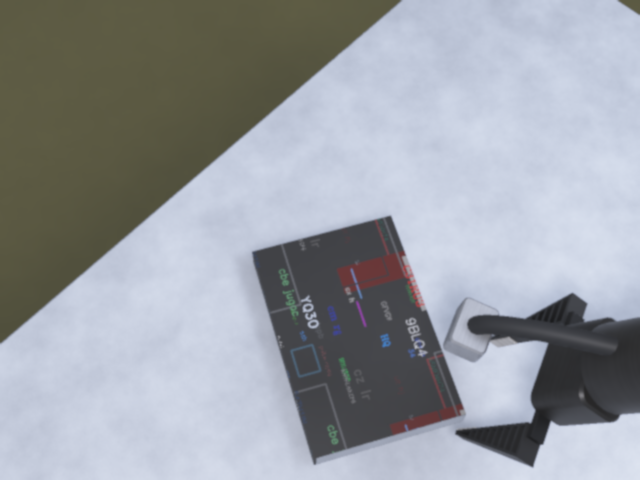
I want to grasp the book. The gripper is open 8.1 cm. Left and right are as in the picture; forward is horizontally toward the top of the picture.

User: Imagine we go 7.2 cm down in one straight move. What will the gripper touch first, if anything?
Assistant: The table
